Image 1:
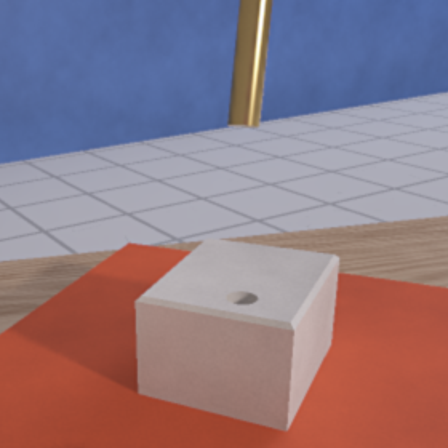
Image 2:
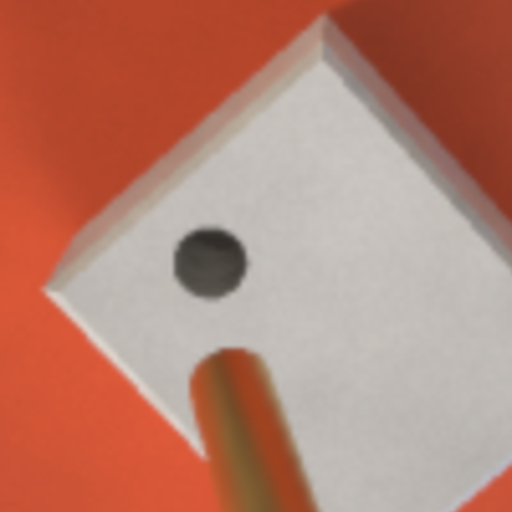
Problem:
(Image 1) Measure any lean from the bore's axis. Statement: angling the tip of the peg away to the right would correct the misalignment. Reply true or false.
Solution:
true
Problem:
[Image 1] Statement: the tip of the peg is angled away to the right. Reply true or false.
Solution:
false
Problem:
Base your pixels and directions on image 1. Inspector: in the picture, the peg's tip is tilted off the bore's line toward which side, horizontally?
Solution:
Left
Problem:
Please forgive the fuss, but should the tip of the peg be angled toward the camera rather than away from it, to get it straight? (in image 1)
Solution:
No
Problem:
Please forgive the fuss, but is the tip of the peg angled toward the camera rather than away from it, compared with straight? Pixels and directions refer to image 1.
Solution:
Yes
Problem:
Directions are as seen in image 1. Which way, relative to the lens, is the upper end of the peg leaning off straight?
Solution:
Away from the lens
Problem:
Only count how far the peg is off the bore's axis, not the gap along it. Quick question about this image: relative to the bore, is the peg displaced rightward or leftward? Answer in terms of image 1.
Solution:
It's displaced leftward.
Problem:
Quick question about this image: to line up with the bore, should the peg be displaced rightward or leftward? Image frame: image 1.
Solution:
It should be displaced rightward.
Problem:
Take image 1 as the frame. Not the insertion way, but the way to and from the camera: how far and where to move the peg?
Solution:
4.6 mm closer to the camera
